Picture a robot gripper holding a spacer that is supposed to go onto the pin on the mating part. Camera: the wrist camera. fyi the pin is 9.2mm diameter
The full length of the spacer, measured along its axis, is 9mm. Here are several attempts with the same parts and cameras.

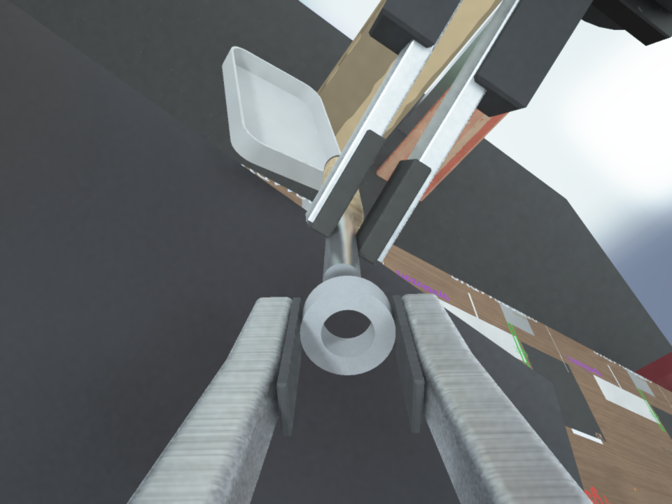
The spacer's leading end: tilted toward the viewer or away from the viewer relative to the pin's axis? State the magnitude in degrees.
0 degrees
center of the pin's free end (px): (342, 281)
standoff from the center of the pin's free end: 0.0020 m

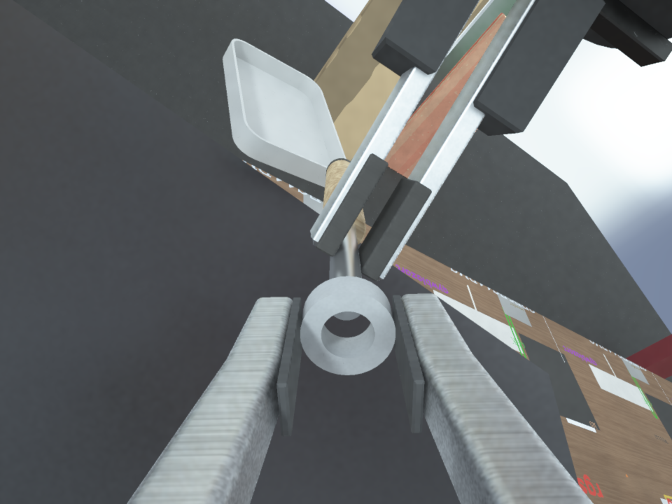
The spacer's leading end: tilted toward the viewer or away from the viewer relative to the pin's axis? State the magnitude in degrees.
0 degrees
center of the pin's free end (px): (346, 304)
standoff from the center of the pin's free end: 0.0061 m

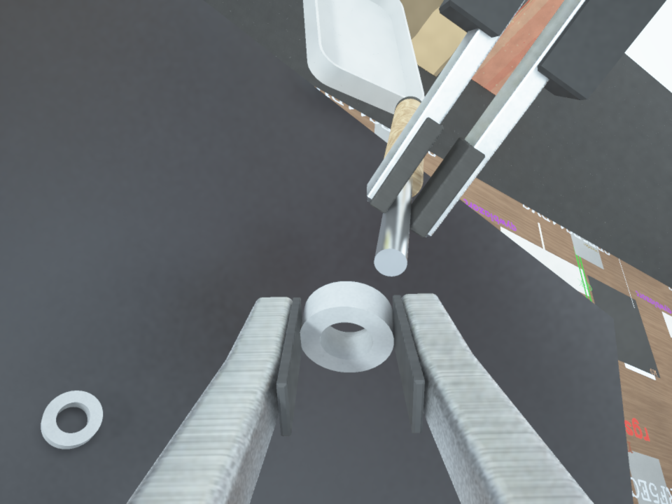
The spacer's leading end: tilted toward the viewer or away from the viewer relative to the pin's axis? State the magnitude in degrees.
toward, 4 degrees
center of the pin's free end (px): (390, 262)
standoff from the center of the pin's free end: 0.0244 m

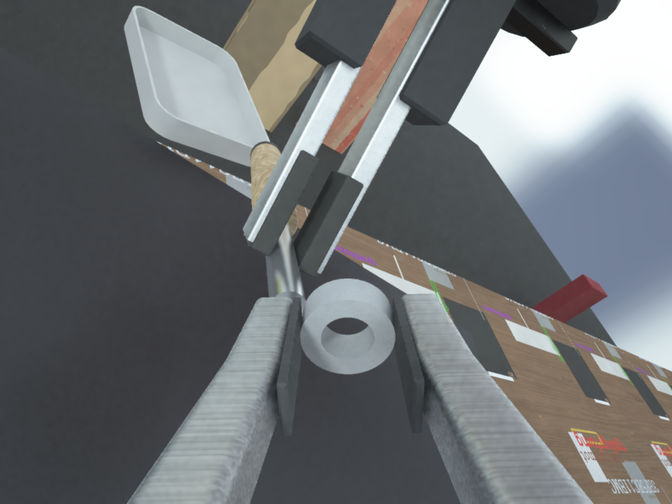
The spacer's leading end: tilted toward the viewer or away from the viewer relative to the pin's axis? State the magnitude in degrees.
toward, 2 degrees
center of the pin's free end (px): (288, 307)
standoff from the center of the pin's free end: 0.0083 m

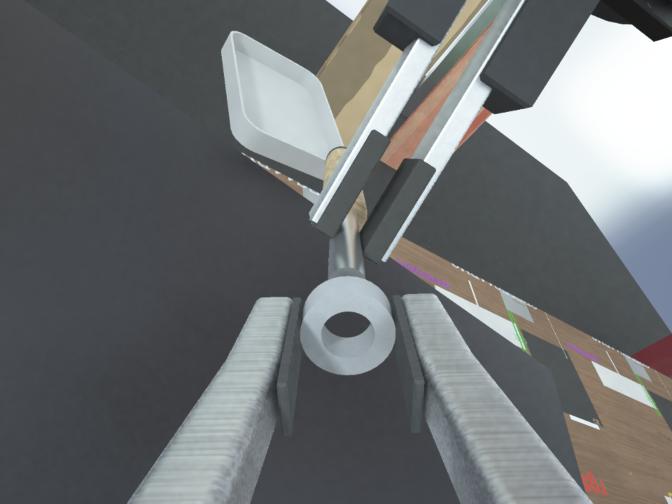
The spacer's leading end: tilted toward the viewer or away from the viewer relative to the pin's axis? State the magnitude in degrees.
0 degrees
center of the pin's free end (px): (347, 285)
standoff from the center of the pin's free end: 0.0024 m

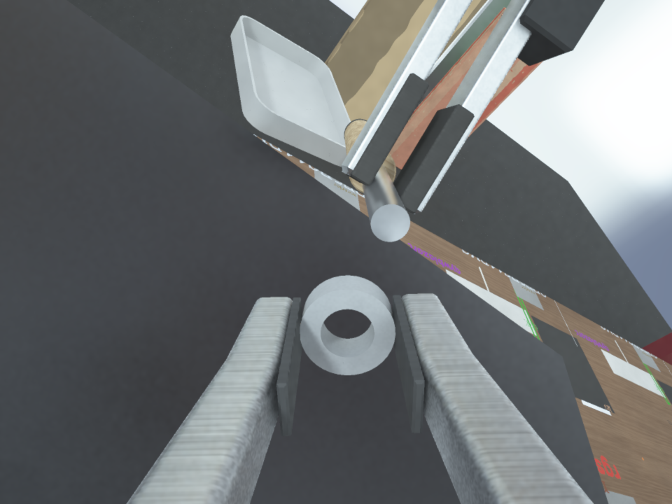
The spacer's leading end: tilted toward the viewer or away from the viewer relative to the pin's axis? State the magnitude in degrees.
away, 3 degrees
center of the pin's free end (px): (390, 223)
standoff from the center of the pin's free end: 0.0058 m

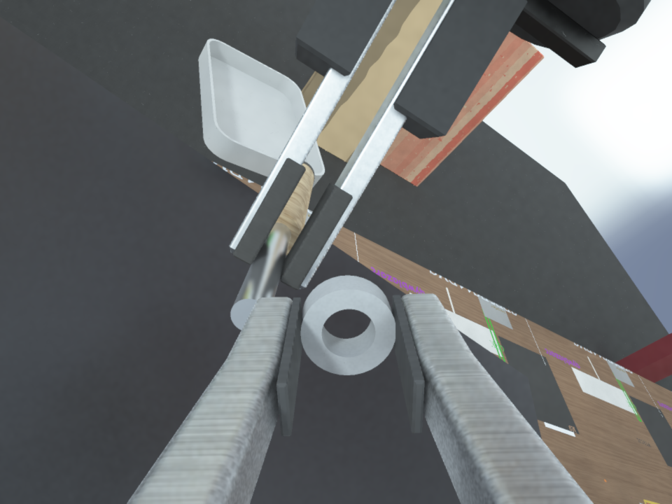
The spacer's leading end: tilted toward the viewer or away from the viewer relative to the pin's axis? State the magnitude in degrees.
away, 4 degrees
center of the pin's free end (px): (249, 315)
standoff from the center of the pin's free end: 0.0008 m

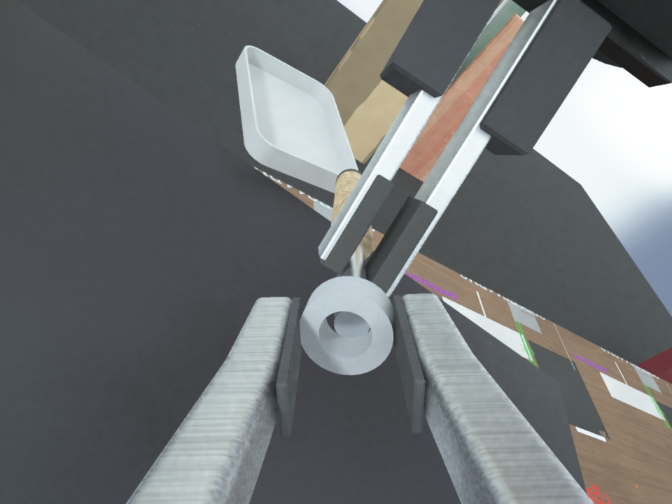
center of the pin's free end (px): (352, 324)
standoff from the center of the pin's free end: 0.0066 m
